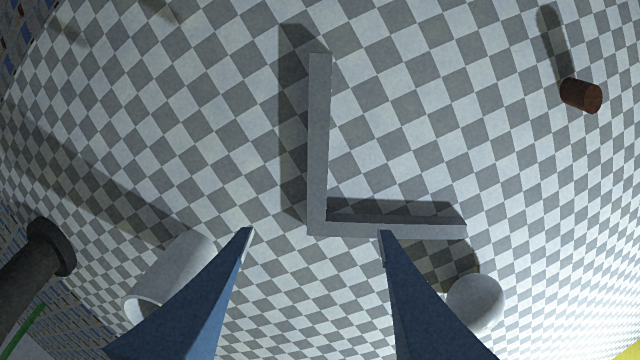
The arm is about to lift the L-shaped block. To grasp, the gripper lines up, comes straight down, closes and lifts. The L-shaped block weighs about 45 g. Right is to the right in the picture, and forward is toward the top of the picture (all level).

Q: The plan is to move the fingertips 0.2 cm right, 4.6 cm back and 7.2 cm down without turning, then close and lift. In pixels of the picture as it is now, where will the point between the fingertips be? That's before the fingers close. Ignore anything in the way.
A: (322, 225)

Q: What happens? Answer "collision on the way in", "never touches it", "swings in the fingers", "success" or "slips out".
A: collision on the way in
